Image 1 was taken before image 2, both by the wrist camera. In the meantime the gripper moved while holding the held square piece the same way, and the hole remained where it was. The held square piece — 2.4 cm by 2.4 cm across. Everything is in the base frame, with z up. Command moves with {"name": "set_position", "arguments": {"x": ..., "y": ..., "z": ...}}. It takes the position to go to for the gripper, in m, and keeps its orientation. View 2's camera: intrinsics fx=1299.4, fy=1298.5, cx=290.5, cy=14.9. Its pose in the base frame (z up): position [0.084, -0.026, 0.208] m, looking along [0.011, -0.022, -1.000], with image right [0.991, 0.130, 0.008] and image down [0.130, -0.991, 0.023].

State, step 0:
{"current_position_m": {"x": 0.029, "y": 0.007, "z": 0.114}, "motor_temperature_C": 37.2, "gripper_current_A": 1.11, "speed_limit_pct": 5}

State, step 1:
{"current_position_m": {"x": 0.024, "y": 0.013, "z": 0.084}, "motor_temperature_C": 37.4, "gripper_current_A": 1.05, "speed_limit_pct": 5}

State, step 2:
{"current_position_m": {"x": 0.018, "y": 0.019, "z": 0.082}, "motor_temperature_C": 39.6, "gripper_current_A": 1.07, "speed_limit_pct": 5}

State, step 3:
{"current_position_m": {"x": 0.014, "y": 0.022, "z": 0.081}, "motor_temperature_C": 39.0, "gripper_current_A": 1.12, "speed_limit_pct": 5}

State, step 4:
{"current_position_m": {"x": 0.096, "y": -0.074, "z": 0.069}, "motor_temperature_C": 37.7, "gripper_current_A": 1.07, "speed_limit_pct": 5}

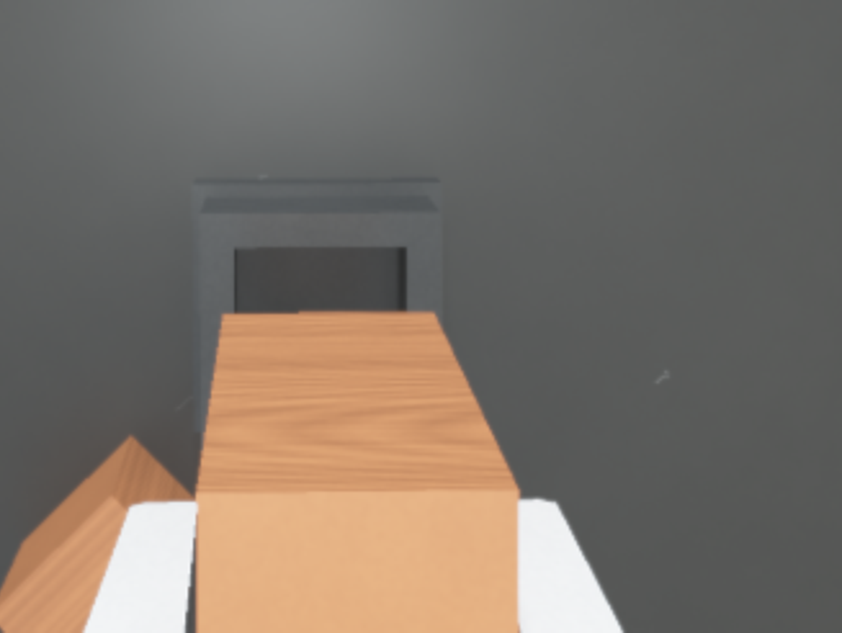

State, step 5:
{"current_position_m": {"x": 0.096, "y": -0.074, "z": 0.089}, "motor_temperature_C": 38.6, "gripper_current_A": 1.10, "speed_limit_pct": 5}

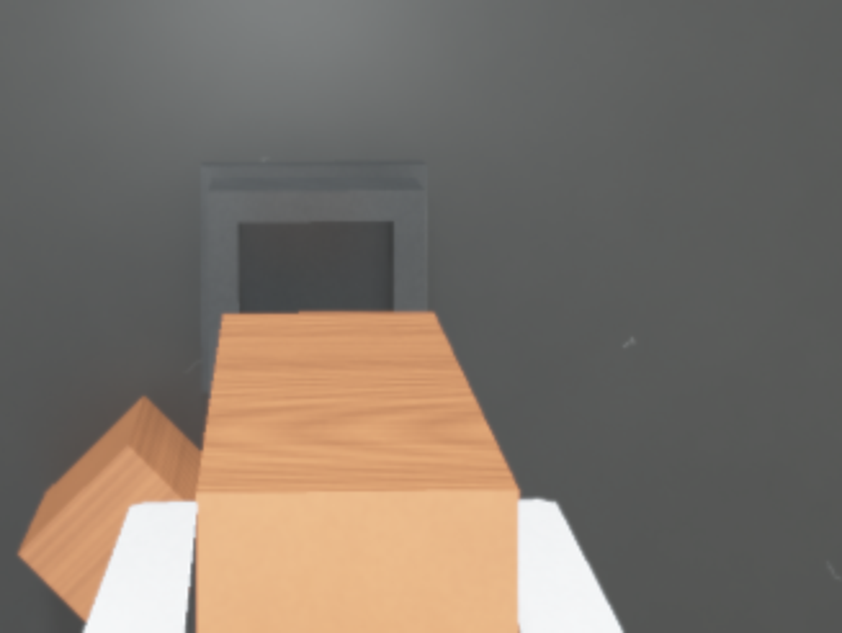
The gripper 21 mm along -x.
{"name": "set_position", "arguments": {"x": 0.075, "y": -0.074, "z": 0.089}}
